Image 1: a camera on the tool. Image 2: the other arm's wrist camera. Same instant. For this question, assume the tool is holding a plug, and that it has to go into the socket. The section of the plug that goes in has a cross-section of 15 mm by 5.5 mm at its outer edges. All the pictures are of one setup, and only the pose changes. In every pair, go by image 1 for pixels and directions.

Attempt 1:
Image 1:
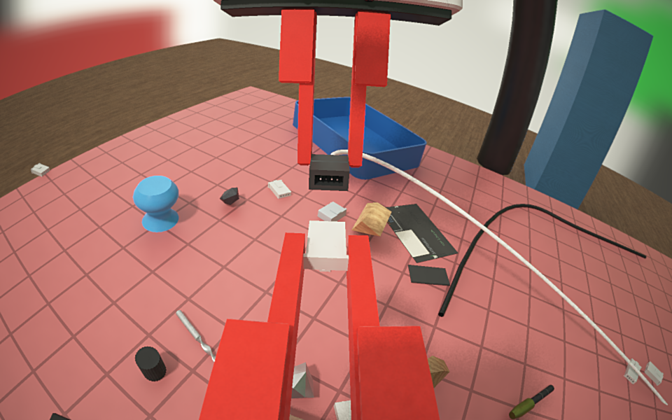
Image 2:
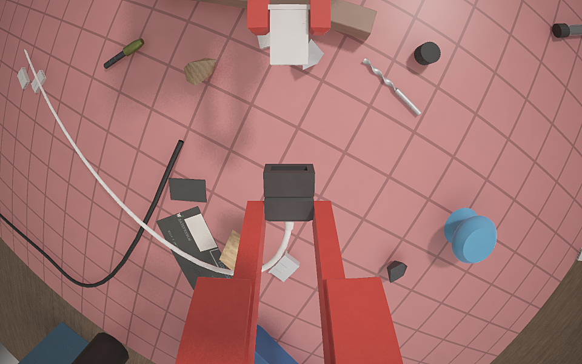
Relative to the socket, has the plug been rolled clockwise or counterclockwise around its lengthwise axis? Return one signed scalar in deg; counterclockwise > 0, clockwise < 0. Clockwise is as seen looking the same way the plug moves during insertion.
0
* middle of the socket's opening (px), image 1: (328, 180)

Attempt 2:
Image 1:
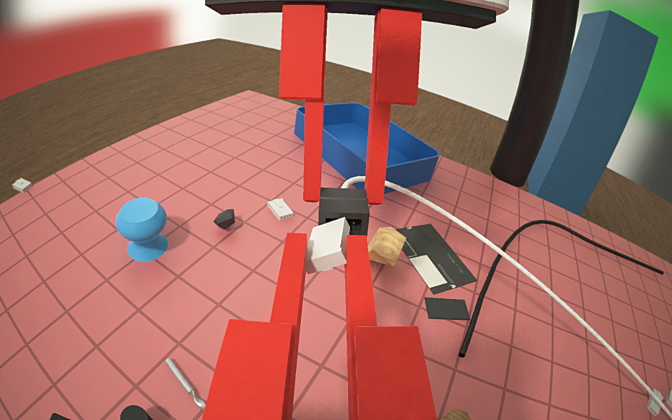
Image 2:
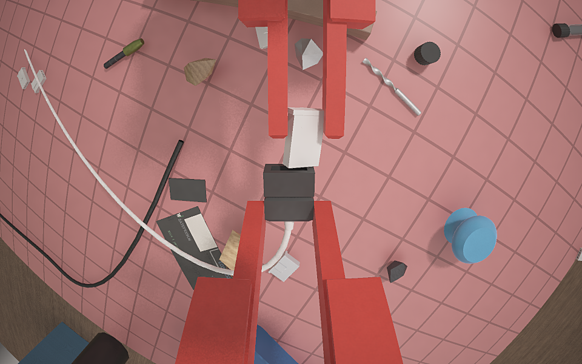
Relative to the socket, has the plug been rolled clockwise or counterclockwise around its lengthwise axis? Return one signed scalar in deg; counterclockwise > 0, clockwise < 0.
+27
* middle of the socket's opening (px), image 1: (343, 224)

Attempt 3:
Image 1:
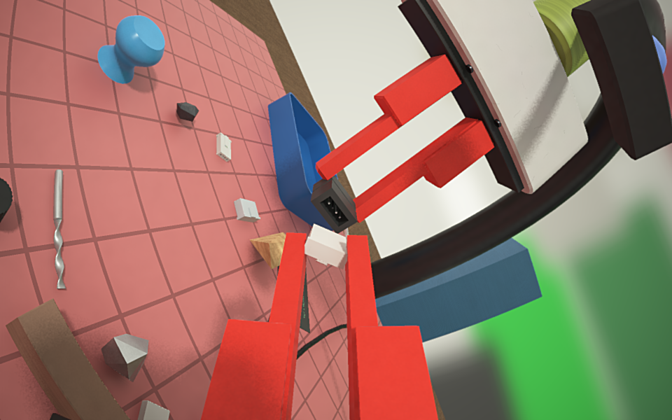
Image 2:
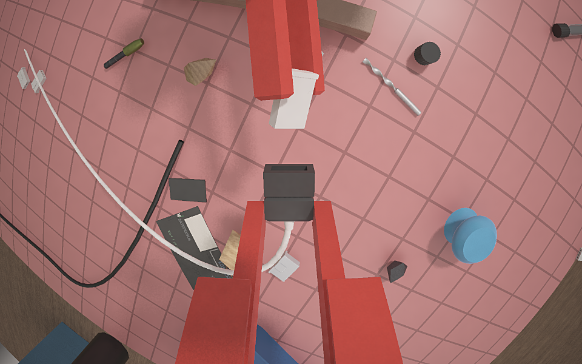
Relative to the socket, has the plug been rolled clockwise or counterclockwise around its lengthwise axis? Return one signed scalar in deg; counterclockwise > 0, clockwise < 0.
+32
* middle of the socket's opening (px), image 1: (334, 211)

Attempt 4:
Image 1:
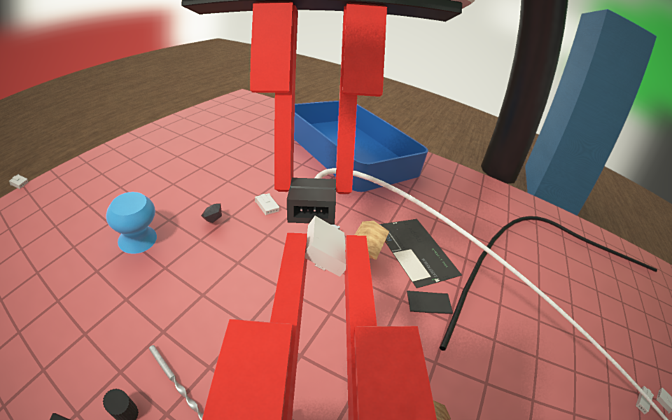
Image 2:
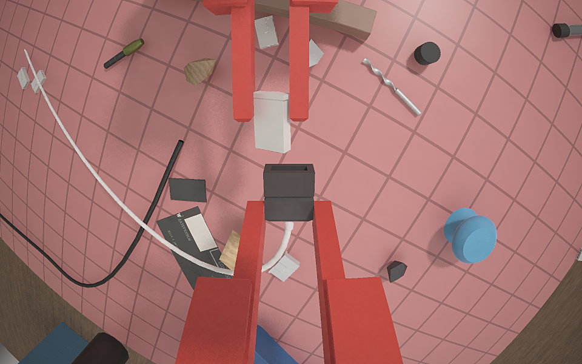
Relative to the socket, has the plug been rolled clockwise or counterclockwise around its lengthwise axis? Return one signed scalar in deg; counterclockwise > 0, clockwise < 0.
-32
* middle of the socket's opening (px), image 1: (311, 212)

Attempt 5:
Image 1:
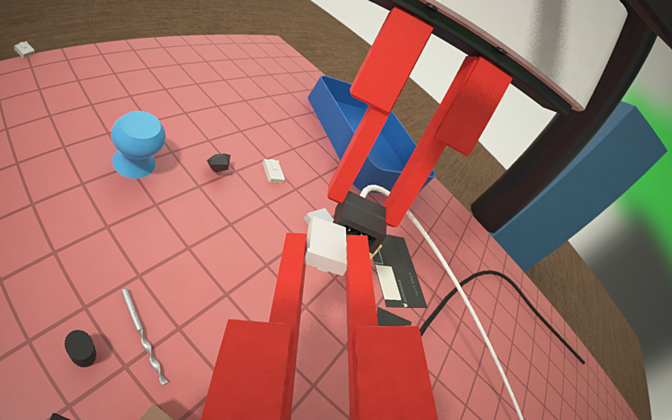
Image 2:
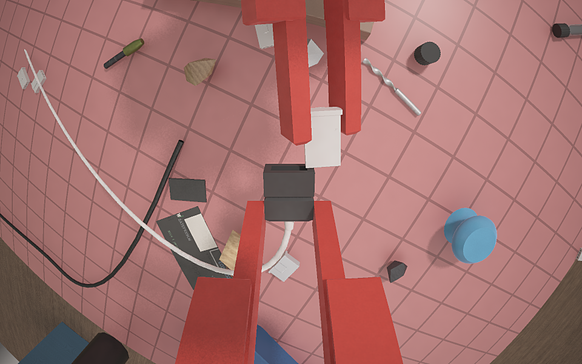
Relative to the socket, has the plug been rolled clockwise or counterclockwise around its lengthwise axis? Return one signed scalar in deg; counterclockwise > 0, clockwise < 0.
+2
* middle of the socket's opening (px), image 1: (358, 236)
